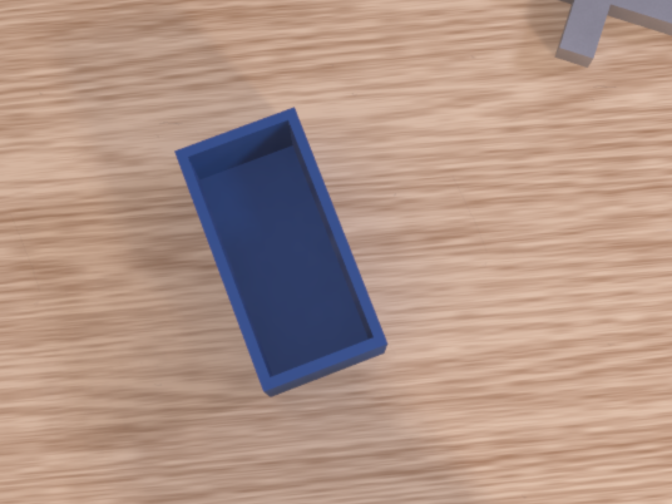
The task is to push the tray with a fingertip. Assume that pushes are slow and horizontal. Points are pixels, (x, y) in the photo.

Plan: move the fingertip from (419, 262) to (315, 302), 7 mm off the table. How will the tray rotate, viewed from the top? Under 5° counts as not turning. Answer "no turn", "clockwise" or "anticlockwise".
clockwise

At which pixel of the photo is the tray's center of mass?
(282, 256)
